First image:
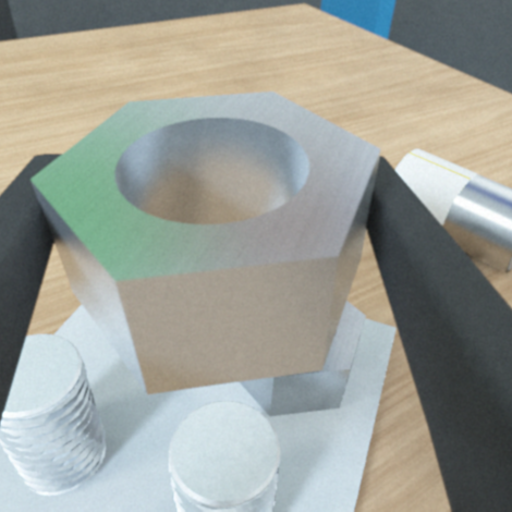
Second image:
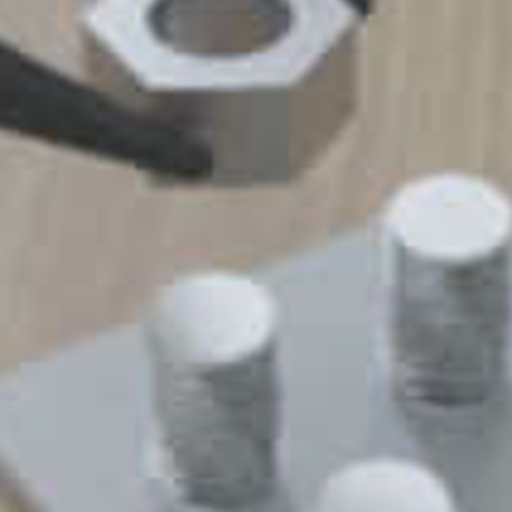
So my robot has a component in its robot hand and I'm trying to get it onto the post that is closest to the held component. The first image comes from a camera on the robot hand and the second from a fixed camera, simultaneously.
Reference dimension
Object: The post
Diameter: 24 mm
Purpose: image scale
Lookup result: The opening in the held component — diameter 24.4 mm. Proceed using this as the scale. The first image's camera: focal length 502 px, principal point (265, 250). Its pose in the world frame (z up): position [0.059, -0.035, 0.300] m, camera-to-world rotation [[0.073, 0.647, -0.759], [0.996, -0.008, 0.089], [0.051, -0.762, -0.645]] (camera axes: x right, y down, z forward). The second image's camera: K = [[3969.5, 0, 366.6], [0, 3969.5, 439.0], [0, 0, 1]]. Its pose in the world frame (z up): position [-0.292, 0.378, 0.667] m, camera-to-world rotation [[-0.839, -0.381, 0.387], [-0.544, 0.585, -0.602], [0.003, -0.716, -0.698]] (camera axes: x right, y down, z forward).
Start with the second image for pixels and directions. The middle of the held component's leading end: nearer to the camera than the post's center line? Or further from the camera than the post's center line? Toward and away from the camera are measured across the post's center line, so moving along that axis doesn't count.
Nearer
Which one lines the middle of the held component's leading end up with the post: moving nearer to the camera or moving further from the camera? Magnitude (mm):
2 mm further
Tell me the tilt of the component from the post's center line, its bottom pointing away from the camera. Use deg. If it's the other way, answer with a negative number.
-4
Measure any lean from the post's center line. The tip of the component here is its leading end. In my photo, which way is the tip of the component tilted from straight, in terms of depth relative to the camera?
Toward the camera
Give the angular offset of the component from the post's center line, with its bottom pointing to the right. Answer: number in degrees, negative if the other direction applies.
0
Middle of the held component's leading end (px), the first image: (222, 276)
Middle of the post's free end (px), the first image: (224, 447)
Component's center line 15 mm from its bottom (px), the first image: (215, 197)
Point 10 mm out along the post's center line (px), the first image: (224, 421)
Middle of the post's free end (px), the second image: (211, 315)
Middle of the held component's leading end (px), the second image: (222, 118)
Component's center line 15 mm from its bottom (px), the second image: (220, 44)
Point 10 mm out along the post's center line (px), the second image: (210, 272)
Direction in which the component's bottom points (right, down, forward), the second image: [0.00, 0.76, 0.65]
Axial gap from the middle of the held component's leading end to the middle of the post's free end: 46 mm
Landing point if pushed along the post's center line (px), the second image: (228, 321)
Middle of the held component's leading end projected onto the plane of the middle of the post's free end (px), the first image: (223, 432)
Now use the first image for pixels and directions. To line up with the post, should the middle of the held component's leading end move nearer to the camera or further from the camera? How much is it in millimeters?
3 mm nearer
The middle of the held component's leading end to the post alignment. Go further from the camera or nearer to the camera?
Nearer
